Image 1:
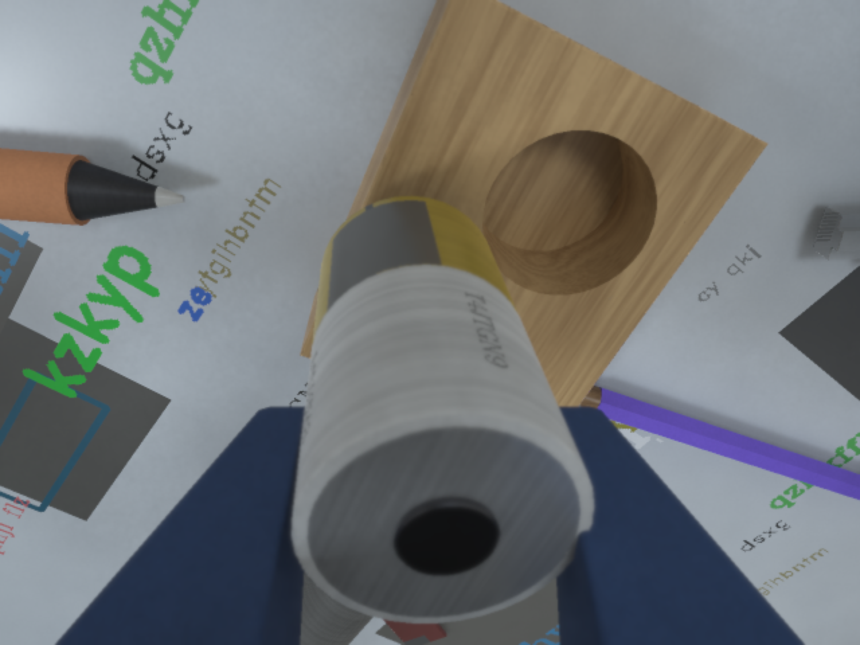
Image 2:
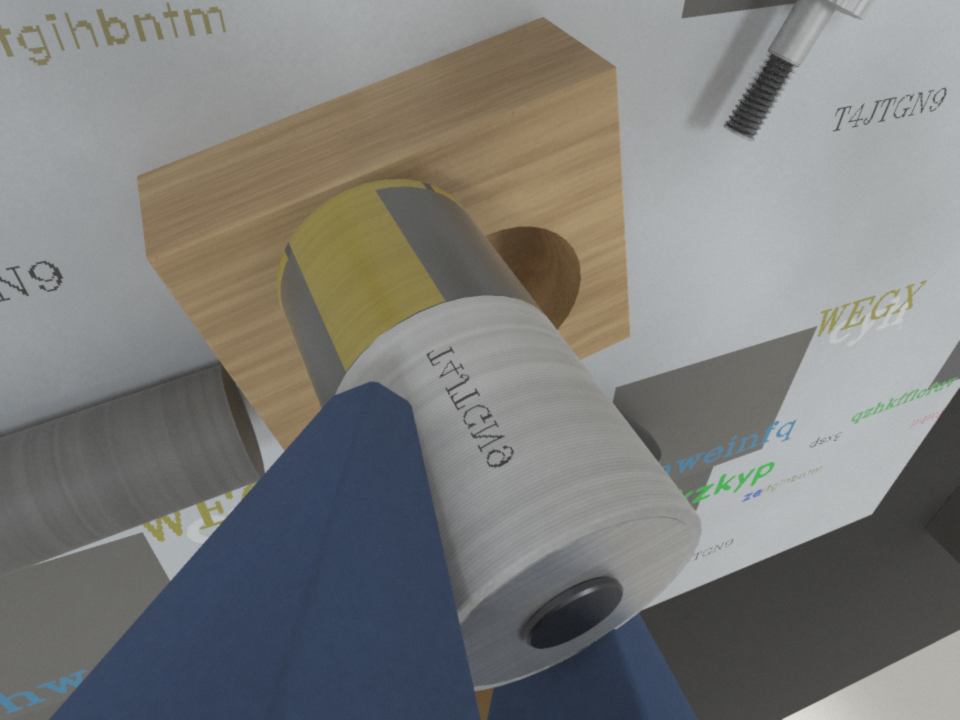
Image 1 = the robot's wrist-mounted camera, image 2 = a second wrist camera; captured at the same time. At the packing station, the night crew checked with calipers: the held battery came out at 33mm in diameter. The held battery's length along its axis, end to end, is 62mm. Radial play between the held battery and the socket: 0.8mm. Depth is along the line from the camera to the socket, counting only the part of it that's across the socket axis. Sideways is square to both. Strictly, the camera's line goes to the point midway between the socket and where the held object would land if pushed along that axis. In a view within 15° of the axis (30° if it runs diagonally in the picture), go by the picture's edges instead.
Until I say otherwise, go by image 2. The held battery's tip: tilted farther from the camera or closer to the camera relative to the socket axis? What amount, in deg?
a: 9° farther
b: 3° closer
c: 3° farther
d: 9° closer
b
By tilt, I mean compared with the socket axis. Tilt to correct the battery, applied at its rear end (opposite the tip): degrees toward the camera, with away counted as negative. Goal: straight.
3°
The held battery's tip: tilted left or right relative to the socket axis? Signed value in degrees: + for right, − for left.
-1
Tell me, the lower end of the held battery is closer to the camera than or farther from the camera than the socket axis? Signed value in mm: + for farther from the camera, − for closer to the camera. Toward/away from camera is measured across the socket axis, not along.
-29
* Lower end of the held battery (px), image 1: x=407, y=277
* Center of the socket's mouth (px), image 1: x=569, y=218
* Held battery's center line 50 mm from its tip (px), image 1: x=435, y=461
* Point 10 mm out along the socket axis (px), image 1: x=581, y=238
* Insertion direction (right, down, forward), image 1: [-0.04, -0.52, 0.86]
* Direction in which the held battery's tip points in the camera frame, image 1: [-0.10, -0.51, 0.85]
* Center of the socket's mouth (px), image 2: x=503, y=302
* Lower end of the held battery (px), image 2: x=380, y=271
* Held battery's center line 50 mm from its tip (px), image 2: x=523, y=523
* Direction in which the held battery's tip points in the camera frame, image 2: [-0.42, -0.66, 0.62]
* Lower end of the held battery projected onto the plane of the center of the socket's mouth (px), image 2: x=366, y=243
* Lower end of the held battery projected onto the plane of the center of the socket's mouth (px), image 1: x=407, y=258
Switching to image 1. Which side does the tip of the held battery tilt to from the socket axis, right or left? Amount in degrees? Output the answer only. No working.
Left, 3°
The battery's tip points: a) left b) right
a
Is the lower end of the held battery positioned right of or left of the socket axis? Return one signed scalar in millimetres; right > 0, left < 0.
-33
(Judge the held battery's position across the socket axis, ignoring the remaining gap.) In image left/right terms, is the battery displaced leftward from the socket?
Yes
